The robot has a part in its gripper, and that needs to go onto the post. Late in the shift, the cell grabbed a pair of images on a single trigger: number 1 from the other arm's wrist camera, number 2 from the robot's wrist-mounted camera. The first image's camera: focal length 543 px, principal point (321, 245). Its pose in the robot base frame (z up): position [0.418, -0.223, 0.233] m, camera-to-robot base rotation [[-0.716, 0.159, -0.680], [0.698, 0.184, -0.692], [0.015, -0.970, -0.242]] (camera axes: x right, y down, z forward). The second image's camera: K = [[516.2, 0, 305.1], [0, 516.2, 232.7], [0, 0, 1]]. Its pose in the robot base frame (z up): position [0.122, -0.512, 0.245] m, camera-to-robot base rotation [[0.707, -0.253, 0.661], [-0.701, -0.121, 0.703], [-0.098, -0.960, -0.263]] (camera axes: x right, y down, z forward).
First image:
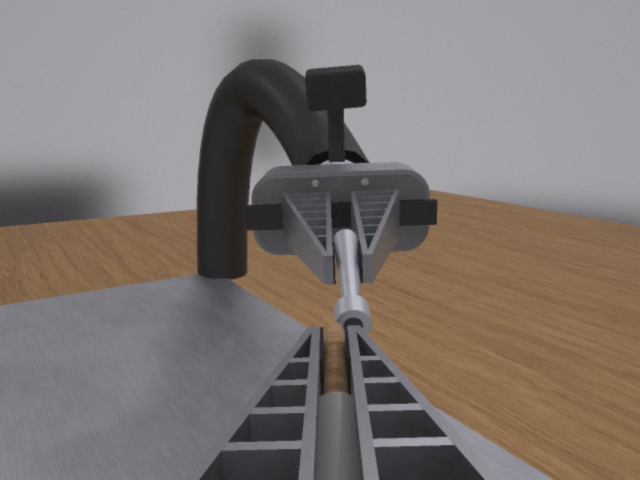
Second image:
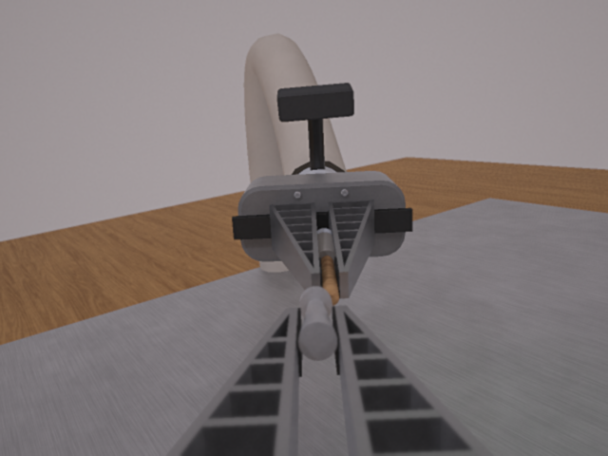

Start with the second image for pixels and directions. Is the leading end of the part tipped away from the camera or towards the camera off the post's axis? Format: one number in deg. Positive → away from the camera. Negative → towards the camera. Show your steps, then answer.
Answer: If it were straight, the part would be seen about 22° from end-on
It's seen about 10° from end-on
Its rear end leans 22 - 10 = 12° towards the camera, so its leading end points away from the camera
Answer: 12
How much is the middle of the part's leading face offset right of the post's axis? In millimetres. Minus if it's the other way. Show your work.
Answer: Leading end at (315, 301), post at (331, 299)
Gap along the axis ≈ 2.1 mm
Pushed straight on, it lands at (315, 300)
Its miss has a component of 16.1 px left
Scale that way ≈ 2.17 px/mm
Offset = 16.1 / 2.17 = 7.4 mm
Answer: -7.4
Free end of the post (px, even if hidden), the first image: (333, 329)
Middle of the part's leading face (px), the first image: (353, 325)
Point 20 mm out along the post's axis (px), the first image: (333, 309)
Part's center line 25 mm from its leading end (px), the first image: (350, 291)
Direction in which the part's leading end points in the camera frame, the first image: [0.00, 0.46, -0.89]
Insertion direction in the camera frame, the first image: [-0.01, 0.25, -0.97]
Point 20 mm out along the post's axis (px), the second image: (333, 317)
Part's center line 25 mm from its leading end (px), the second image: (316, 312)
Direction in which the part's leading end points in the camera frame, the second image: [0.01, -0.04, 1.00]
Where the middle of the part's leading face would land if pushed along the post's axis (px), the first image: (353, 328)
